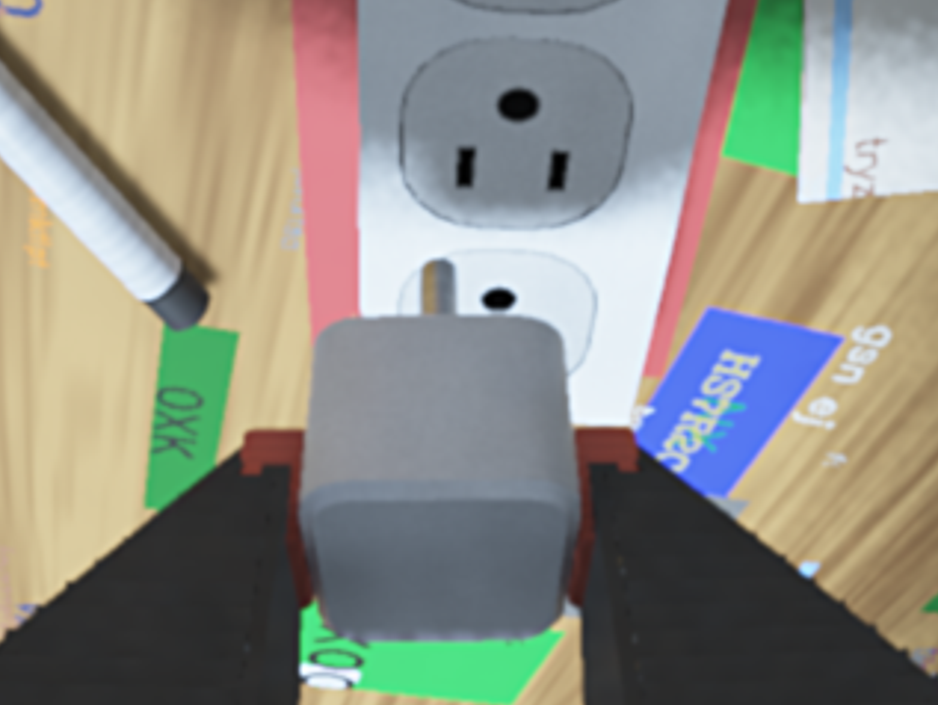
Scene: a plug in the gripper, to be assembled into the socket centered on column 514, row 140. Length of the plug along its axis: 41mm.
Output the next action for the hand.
Turn the plug 2° clockwise, as seen from its rear end. Move the plug 10.6 mm right and 8.7 mm towards the camera. Then guide it straight in.
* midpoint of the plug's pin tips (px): (439, 301)
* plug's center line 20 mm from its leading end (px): (439, 425)
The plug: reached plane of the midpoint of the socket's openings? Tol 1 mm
no
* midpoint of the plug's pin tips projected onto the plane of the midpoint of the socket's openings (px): (439, 191)
